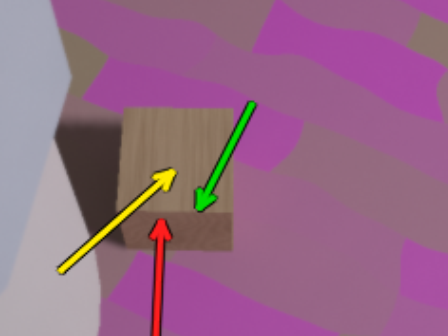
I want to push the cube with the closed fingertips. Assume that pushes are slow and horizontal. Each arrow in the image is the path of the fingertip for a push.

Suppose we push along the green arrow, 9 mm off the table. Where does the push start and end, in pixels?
From (252, 104) to (199, 207)

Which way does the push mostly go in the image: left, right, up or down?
down

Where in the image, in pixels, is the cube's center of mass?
(179, 180)

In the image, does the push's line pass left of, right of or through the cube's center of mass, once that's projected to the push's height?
Right of it

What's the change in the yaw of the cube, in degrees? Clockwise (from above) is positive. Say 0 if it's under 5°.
40
